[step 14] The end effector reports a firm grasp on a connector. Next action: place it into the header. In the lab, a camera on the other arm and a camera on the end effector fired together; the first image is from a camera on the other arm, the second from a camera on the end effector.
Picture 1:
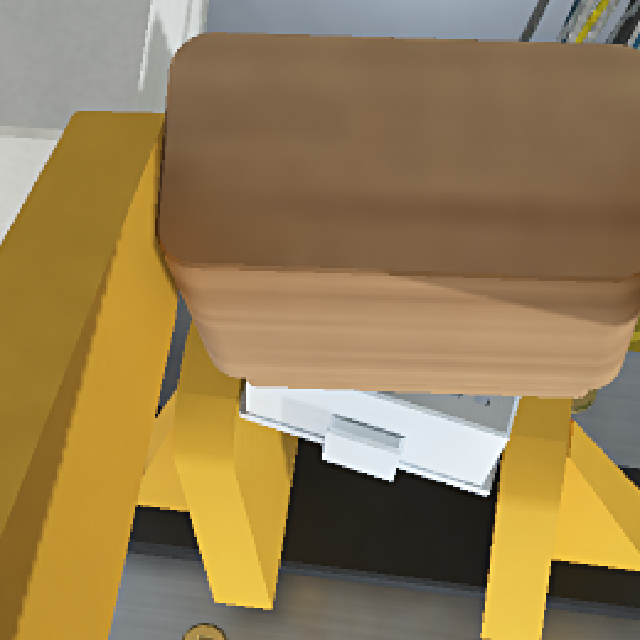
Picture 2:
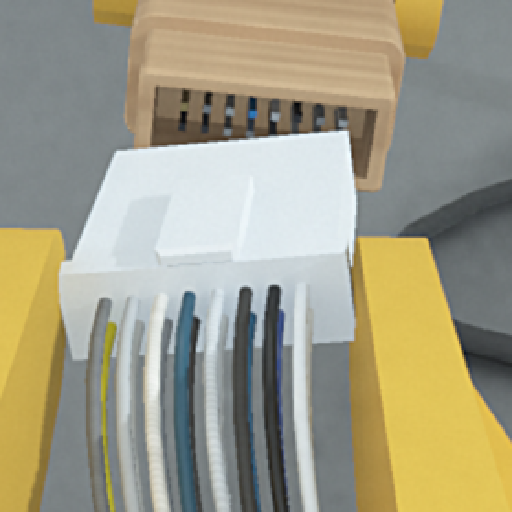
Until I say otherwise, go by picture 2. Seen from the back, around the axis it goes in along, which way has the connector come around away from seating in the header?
Counterclockwise
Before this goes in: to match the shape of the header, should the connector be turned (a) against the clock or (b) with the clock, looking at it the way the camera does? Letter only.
b
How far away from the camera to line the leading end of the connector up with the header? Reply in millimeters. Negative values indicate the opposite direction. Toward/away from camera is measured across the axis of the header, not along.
0
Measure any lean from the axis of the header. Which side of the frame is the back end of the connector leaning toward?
Left
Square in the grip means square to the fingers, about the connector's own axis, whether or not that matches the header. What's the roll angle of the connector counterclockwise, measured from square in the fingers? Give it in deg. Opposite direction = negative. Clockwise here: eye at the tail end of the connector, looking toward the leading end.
9
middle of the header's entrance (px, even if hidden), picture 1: x=419, y=321
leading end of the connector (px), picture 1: x=390, y=352
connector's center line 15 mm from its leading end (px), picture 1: x=378, y=398
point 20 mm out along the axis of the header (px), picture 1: x=422, y=388
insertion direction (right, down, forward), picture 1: [-0.02, -0.39, -0.92]
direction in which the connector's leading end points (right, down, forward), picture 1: [0.07, -0.38, -0.92]
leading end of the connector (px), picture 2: x=236, y=175
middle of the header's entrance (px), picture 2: x=262, y=133
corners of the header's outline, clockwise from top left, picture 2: x=155, y=85, x=377, y=109, x=366, y=179, x=149, y=156
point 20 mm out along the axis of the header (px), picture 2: x=261, y=246
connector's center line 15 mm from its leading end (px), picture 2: x=215, y=266
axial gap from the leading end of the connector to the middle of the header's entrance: 9 mm
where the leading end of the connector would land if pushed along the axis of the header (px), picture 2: x=238, y=130
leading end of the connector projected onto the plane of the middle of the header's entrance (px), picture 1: x=386, y=320
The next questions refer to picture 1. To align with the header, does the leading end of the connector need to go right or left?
right
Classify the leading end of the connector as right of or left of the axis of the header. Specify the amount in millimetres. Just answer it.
left, 2 mm
